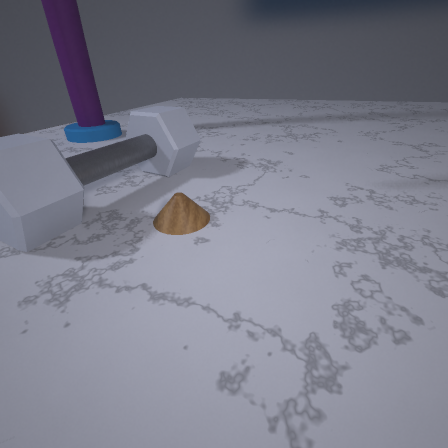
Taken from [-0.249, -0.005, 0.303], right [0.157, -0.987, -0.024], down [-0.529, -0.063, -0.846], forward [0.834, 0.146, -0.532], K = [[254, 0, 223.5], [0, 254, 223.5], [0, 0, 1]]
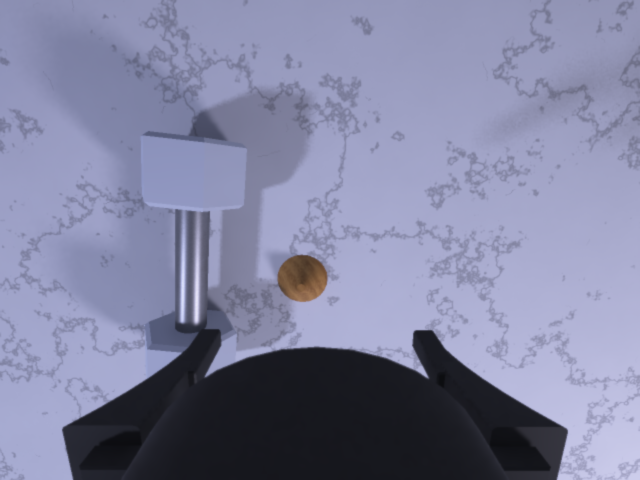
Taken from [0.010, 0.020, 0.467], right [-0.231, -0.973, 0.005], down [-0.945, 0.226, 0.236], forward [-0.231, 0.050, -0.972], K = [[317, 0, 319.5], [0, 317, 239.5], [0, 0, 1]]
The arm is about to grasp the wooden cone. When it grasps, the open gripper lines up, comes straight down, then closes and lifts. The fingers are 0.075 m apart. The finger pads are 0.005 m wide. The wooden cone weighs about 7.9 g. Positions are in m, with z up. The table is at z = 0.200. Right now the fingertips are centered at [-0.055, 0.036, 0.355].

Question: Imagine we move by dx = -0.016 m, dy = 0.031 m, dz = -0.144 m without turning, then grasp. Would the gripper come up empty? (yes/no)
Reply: yes

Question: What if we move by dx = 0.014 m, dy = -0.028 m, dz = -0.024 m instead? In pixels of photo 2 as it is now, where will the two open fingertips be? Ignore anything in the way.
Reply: [287, 267] and [454, 269]

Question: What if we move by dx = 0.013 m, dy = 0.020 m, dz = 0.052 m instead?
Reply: [50, 427] and [379, 428]

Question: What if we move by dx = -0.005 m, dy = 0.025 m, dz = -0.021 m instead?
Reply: [186, 333] and [348, 334]

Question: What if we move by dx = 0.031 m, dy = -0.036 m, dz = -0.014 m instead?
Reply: [292, 234] and [476, 235]

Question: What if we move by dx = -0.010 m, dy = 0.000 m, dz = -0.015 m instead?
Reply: [237, 339] and [406, 340]

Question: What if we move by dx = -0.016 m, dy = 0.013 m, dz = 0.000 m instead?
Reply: [203, 379] and [387, 380]

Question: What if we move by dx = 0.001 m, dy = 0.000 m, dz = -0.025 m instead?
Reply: [236, 306] and [396, 307]

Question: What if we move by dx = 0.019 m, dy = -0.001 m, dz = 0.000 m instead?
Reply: [208, 294] and [405, 295]
